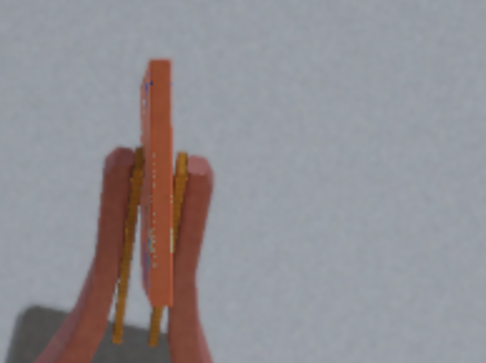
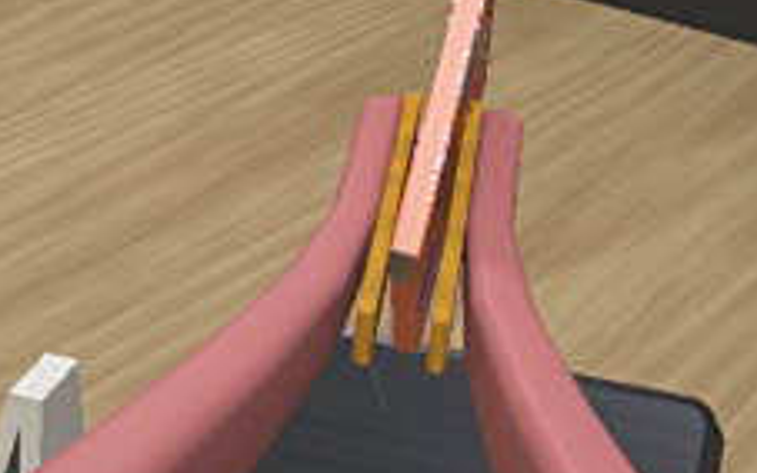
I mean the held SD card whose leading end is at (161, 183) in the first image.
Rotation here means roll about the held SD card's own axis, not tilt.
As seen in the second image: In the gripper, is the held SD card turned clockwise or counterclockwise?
clockwise
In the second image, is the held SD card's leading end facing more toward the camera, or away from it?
away
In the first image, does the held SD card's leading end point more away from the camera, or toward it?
toward
